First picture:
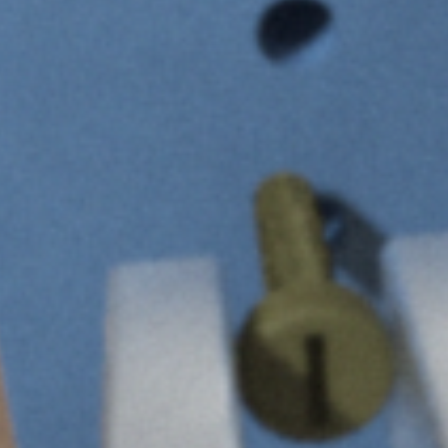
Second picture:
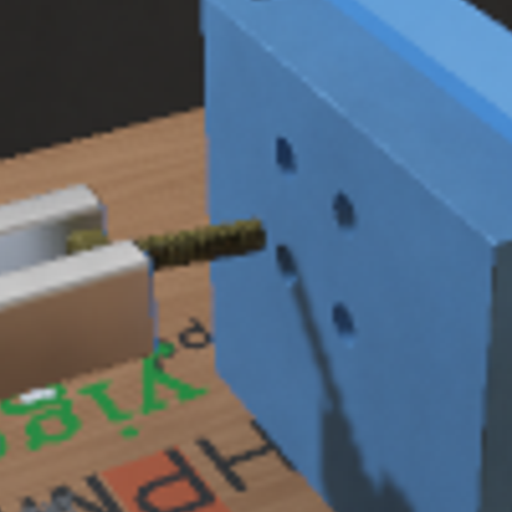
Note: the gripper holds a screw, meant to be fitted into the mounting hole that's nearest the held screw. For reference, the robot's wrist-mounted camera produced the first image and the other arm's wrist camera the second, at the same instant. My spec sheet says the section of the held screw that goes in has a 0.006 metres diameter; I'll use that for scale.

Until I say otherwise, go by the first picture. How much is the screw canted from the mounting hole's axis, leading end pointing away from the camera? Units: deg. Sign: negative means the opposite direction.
5.6
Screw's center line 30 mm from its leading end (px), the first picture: [314, 361]
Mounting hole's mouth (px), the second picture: [286, 264]
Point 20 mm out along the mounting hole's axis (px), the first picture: [333, 348]
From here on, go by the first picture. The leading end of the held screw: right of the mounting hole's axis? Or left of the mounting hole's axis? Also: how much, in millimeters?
Left, 1.8 mm
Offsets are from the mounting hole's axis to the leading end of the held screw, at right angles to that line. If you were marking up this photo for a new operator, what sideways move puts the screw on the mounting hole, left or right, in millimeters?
Right, 1.8 mm
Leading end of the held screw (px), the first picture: [284, 200]
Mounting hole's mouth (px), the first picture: [309, 230]
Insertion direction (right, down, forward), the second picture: [0.82, -0.28, 0.50]
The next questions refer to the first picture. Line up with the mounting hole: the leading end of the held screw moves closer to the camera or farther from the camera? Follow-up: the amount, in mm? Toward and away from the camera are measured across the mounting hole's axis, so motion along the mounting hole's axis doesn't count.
Farther, 6.0 mm
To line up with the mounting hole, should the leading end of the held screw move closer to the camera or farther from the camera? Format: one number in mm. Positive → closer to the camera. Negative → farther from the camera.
-6.0
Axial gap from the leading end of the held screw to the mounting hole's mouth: 3.9 mm
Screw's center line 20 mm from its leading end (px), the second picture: [149, 254]
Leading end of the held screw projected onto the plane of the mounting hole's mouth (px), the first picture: [280, 180]
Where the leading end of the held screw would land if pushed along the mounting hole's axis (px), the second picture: [279, 229]
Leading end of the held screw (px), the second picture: [258, 234]
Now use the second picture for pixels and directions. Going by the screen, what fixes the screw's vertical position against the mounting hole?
Bring it lower
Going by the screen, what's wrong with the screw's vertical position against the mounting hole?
It's high
